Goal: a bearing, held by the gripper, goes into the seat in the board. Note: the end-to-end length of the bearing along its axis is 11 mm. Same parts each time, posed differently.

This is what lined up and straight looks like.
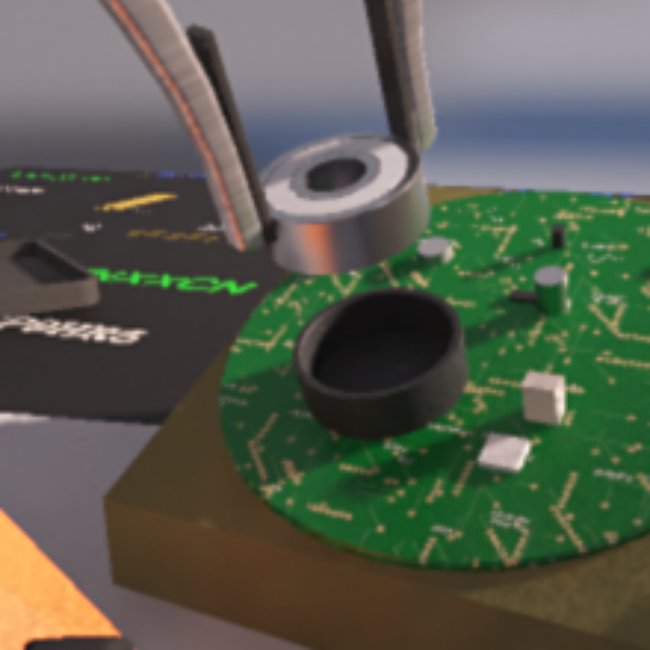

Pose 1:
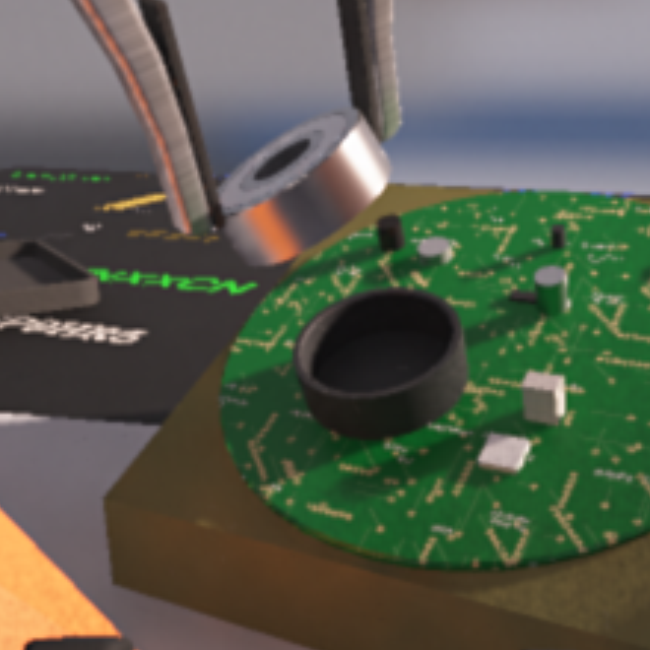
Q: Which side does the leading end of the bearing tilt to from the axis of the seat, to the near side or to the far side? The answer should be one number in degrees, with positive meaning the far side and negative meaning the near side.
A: -10
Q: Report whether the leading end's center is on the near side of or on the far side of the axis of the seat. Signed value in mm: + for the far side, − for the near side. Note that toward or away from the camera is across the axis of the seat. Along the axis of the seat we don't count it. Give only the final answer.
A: -4

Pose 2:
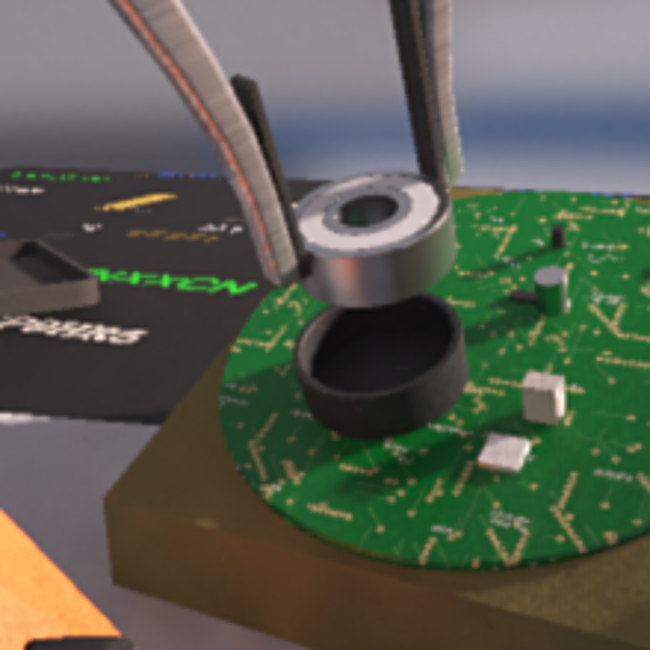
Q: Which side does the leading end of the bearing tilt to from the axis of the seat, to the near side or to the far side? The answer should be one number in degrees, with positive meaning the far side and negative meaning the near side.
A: -1
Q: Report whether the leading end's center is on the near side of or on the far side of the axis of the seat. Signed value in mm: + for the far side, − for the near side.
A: 0

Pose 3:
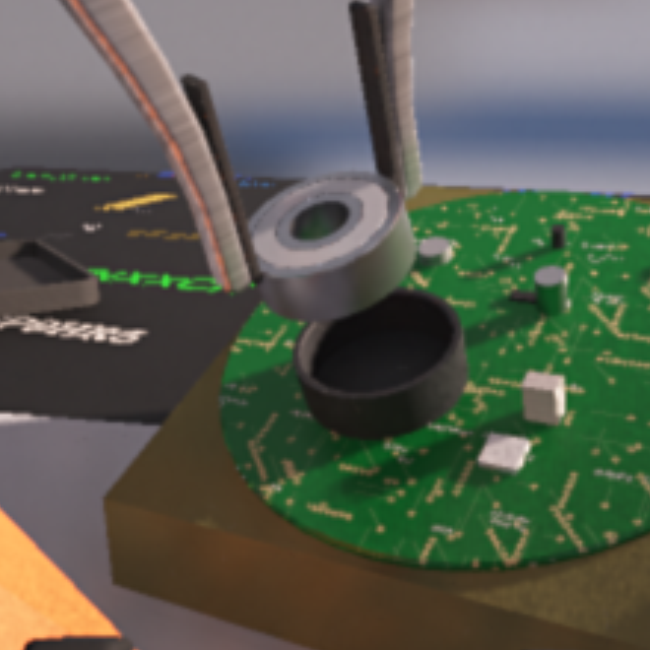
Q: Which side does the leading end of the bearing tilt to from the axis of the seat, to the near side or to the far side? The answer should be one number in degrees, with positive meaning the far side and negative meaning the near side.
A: +2
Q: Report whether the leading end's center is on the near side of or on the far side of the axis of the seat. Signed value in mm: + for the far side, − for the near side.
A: -1

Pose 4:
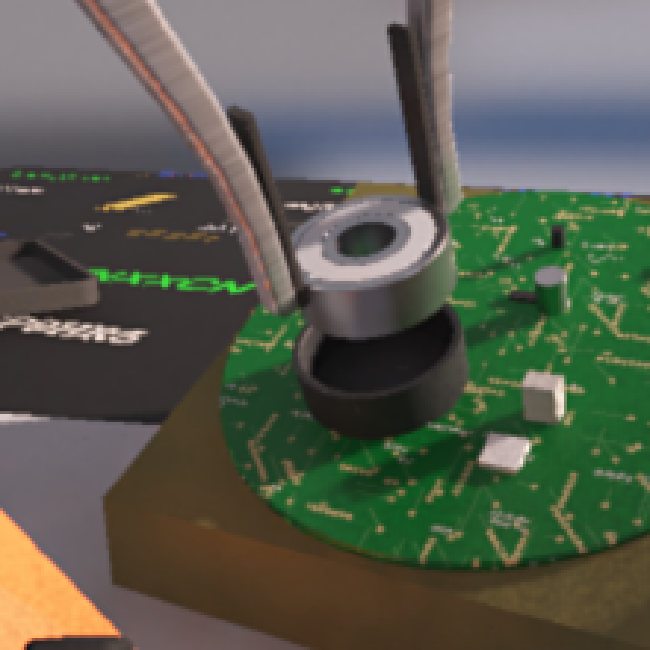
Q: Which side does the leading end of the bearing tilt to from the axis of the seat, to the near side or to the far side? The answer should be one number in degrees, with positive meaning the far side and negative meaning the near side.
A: 0
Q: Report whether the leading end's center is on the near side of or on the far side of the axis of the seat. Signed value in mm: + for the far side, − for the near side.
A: -4

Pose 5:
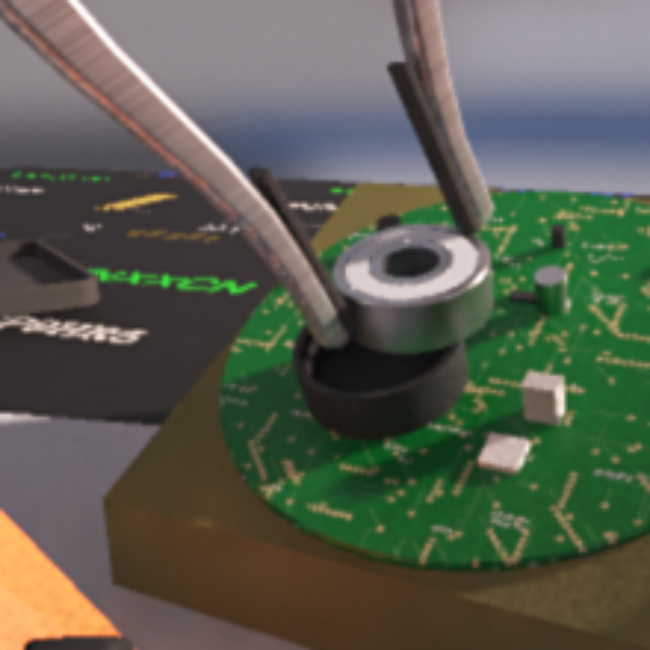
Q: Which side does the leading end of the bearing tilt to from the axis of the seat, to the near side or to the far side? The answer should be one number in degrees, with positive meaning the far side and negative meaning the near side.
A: -3
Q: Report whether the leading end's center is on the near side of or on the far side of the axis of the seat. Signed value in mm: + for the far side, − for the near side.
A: +1
